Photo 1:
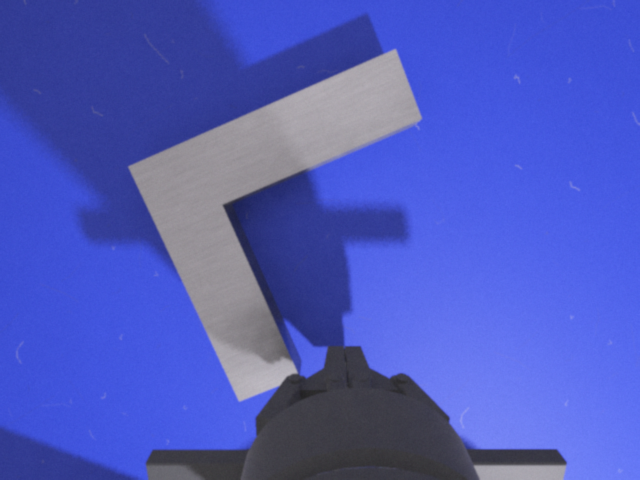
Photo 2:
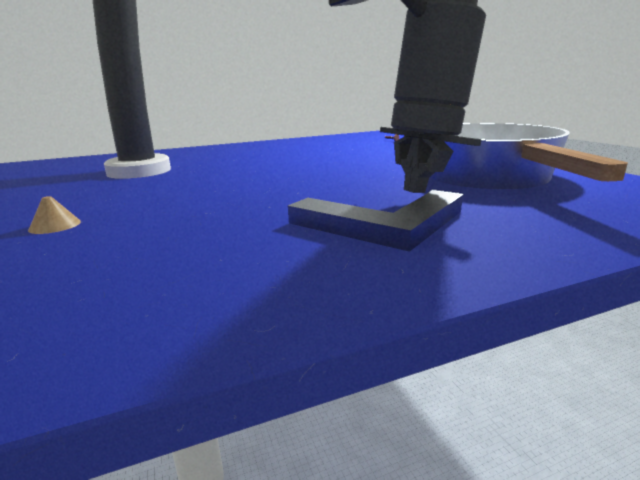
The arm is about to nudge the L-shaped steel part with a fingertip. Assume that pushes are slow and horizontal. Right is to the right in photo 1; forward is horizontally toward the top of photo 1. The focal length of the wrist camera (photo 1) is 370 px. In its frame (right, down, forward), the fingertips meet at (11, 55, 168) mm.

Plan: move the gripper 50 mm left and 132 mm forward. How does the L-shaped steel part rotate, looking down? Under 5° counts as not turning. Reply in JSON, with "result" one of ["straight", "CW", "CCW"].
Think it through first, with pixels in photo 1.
The push goes from (344, 361) to (225, 55).
In photo 1, it goes mostly up.
The center of mass is at (259, 211).
The push's line passes right of the center of mass.
Pushing up, right of the center of mass, turns it counterclockwise.
Answer: {"result": "CCW"}
